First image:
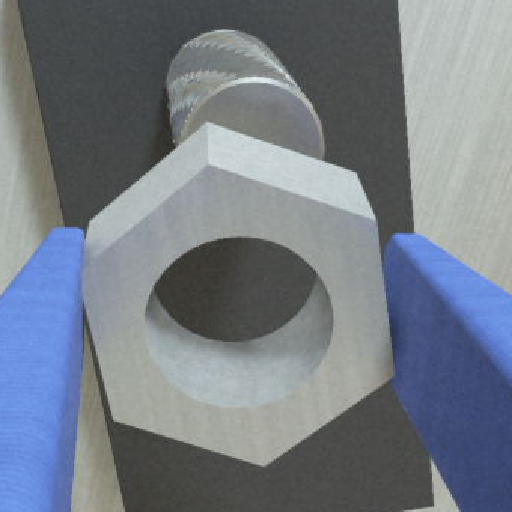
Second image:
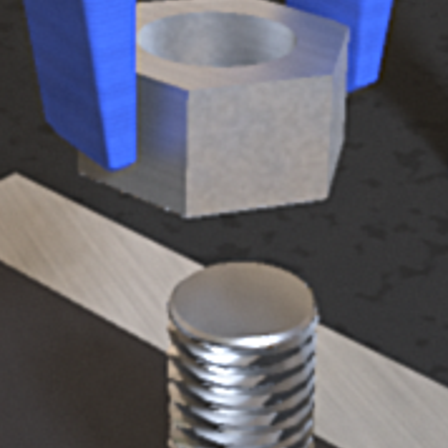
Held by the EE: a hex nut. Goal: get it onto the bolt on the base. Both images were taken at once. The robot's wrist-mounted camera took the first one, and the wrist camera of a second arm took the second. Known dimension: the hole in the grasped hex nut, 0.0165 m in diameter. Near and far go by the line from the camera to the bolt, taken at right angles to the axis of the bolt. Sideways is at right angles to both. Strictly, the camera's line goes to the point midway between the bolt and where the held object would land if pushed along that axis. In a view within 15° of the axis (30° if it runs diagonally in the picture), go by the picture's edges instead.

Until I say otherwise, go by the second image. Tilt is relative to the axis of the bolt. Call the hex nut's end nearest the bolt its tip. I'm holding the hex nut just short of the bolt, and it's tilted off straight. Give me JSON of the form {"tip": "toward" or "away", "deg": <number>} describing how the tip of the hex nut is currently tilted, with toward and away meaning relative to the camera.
{"tip": "toward", "deg": 4}
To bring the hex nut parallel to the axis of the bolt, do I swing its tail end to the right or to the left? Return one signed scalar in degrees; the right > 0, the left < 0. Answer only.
-1
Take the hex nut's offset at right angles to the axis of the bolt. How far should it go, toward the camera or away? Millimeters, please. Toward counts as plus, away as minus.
+8.4 mm
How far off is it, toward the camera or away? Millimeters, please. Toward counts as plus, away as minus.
-8.4 mm
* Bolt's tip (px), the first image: [251, 151]
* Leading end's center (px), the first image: [233, 266]
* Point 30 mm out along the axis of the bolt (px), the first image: [291, 241]
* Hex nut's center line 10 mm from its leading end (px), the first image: [236, 308]
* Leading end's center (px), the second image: [213, 158]
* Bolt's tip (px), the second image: [242, 299]
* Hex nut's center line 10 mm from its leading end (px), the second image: [216, 70]
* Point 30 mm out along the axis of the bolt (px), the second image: [245, 37]
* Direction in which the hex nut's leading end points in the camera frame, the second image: [-0.01, 0.94, 0.34]
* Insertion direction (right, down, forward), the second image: [0.01, 0.91, 0.41]
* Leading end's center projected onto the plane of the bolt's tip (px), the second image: [213, 256]
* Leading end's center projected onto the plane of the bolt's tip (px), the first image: [223, 229]
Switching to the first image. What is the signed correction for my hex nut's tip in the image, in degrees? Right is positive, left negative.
-4°
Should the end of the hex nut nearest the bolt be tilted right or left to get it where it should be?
left
